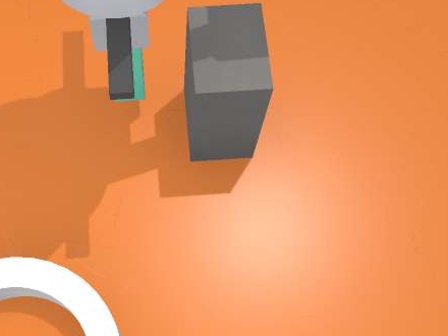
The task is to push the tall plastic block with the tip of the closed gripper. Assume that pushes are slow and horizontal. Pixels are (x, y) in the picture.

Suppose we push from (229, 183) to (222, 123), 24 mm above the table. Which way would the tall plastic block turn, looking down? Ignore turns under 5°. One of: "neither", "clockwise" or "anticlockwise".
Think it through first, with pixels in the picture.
In the picture, it goes mostly up.
The center of mass is at (222, 89). Projected to the push's height, it's at (220, 104).
The push's line passes through the center of mass.
Pushing up, through the center of mass, slides it with almost no turn.
Answer: neither
